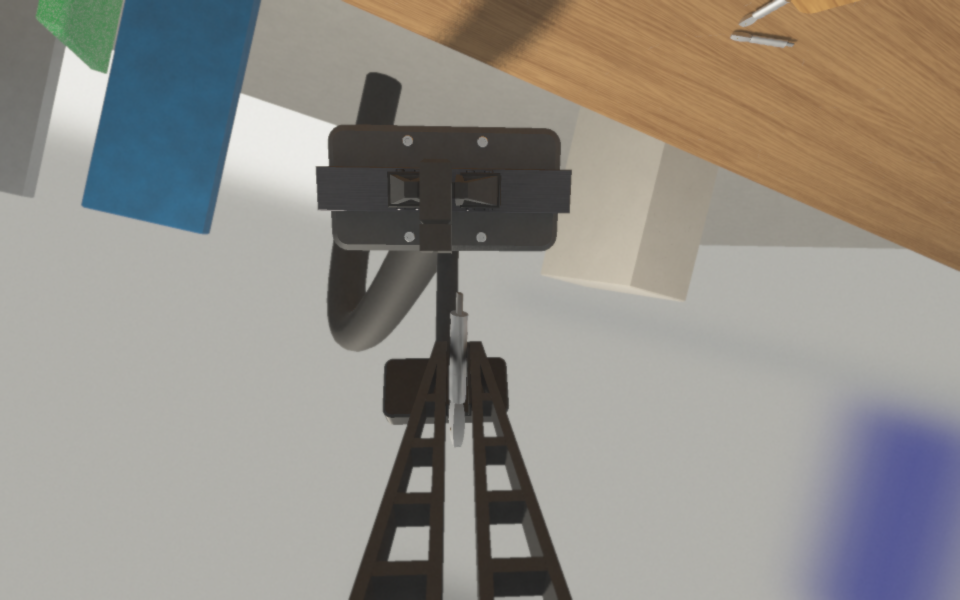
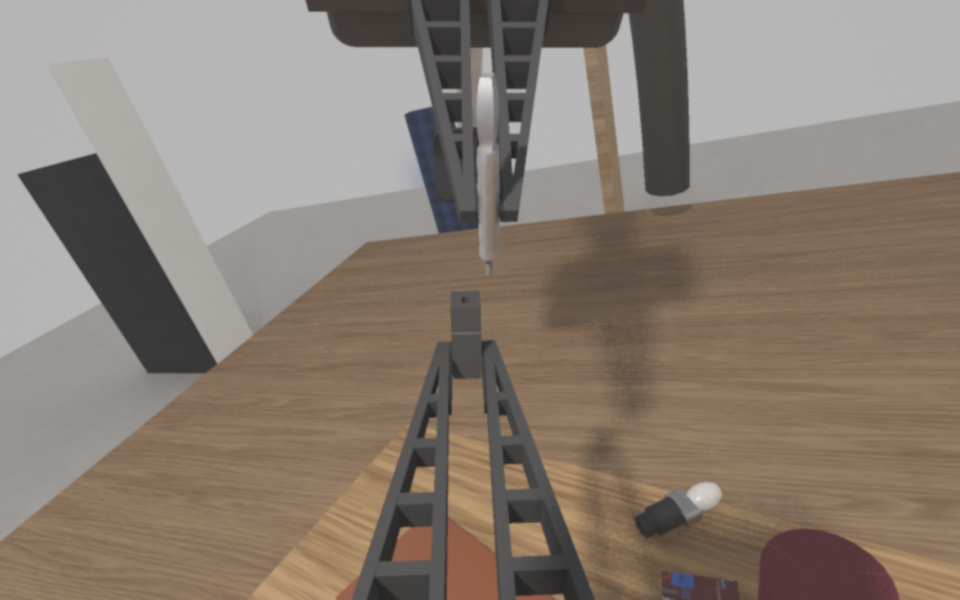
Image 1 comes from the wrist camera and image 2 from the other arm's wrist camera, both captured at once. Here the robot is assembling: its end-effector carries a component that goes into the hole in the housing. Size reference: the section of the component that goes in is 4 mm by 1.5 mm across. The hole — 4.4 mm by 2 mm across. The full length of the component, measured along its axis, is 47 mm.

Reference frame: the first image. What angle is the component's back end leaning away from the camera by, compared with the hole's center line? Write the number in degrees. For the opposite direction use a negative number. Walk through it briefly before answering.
If it were straight, the component would be seen about 92° from end-on
It's seen about 101° from end-on
Its back end leans 101 - 92 = 9° further from the camera, so its tip points nearer to the camera
Final answer: +9
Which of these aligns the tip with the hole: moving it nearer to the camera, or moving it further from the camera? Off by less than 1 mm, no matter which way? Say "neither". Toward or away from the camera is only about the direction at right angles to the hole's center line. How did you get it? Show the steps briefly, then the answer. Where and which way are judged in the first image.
The first image: tip at [459, 293], hole at [436, 252]
The second image: tip at [489, 271], hole at [465, 299]
Let g be the gap along the axis, d the offset away from the first image's camera, and s the offset to the right in the first image
s ≈ 6.6 mm
In the first image it looks 11.7 mm out along the axis: 1.0 g + 0.05 d = 11.7
In the second image it looks 6.9 mm out along the axis: 0.89 g - 0.45 d - 0.01 s = 6.9
Solving: g = 11.4 mm, d = 7.0 mm
Final answer: nearer
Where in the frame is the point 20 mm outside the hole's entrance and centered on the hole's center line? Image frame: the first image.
[436, 325]
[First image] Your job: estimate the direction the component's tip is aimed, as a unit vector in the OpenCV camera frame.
[0.03, -0.98, -0.21]
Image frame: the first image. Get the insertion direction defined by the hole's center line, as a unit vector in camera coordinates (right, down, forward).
[0.00, -1.00, -0.04]
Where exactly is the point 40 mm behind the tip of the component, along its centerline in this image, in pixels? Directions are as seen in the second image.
[487, 111]
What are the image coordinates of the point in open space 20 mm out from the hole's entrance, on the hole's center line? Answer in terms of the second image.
[463, 231]
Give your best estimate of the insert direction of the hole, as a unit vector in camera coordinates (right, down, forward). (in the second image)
[0.01, 0.89, 0.45]
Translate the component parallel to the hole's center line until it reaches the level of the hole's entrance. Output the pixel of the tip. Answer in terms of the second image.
[489, 310]
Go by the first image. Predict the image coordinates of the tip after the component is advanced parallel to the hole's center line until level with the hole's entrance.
[460, 253]
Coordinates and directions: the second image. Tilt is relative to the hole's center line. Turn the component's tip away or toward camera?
toward
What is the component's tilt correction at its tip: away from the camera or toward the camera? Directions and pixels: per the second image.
The tip needs 9° toward the camera.
